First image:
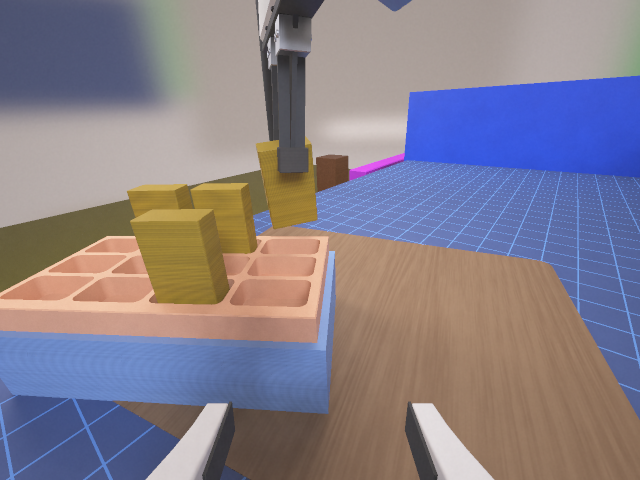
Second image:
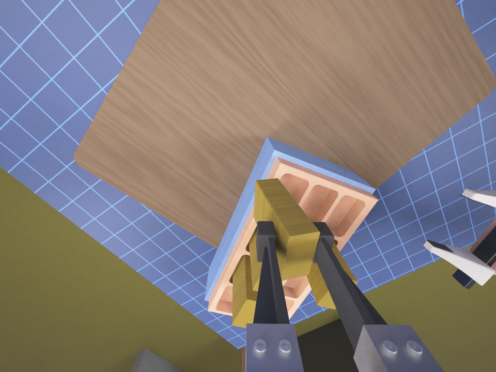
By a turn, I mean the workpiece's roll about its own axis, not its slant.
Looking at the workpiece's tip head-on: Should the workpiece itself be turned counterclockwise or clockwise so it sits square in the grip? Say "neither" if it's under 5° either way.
neither
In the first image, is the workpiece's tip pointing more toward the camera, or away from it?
away
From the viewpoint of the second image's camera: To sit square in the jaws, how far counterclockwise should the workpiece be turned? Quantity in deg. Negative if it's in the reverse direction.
+1
